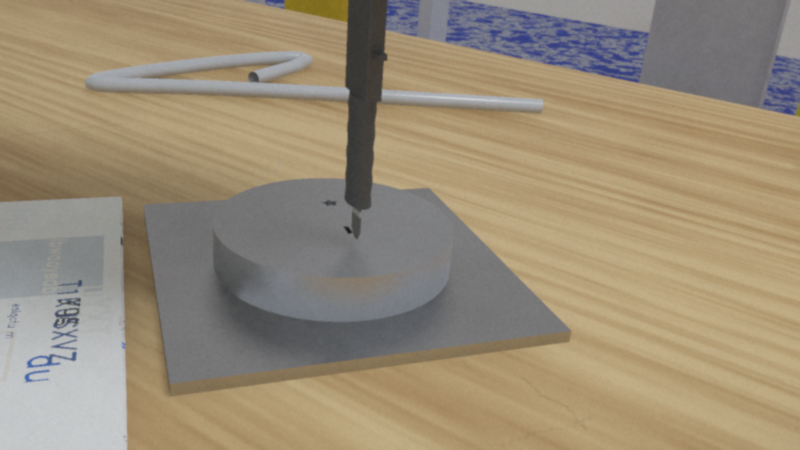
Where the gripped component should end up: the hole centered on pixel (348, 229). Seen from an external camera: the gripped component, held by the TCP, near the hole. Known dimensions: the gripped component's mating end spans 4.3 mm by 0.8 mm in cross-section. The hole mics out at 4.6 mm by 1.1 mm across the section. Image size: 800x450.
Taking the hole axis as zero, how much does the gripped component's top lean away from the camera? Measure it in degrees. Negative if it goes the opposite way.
-5
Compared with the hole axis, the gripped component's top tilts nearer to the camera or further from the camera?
nearer
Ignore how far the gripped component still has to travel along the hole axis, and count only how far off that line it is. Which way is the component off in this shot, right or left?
It's off to the right.
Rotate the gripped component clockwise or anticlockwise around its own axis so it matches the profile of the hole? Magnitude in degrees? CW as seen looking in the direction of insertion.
Can't tell exactly from this view: somewhere between 31 degrees clockwise and 3 degrees clockwise. I'd look again from closer, or from another side.
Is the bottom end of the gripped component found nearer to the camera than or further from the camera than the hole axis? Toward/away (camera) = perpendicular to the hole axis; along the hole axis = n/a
nearer
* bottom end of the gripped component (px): (355, 238)
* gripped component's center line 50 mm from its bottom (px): (365, 45)
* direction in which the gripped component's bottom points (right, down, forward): [-0.06, 0.87, 0.48]
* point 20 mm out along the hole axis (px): (352, 158)
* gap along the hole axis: 2 mm
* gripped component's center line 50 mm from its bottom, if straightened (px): (368, 41)
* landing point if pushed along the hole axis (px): (355, 244)
